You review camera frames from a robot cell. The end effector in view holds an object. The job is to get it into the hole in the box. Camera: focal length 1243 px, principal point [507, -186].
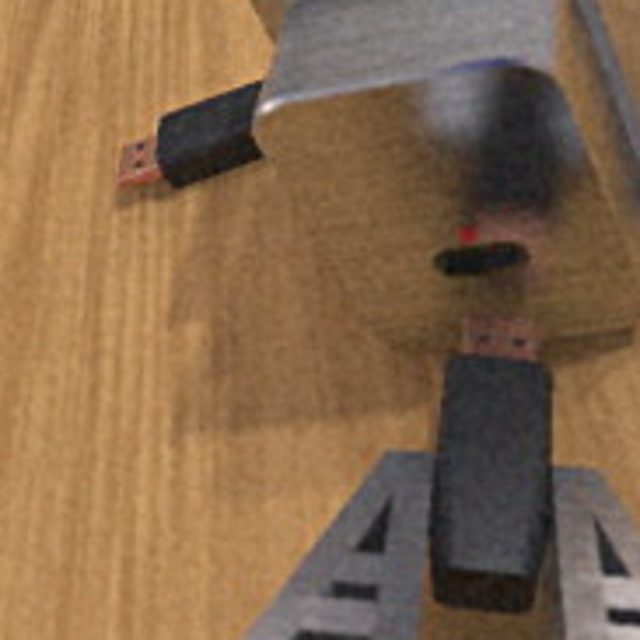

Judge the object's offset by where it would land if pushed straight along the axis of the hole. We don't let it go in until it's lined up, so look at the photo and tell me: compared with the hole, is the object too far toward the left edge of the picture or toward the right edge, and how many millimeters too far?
Toward the right edge, 3 mm
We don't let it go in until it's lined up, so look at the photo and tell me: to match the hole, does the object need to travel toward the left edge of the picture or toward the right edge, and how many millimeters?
Toward the left edge, 3 mm
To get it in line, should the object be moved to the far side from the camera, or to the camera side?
To the camera side, 7 mm.
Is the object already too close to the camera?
No
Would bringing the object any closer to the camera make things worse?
No
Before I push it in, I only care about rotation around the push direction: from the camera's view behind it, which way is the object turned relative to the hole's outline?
Clockwise
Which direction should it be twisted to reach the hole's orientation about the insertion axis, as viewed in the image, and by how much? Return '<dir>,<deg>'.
counterclockwise,22
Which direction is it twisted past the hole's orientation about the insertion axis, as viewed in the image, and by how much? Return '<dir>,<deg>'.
clockwise,22
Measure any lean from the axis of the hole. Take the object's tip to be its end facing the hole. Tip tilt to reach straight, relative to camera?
7° toward the camera.
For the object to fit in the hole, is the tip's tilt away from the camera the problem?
Yes
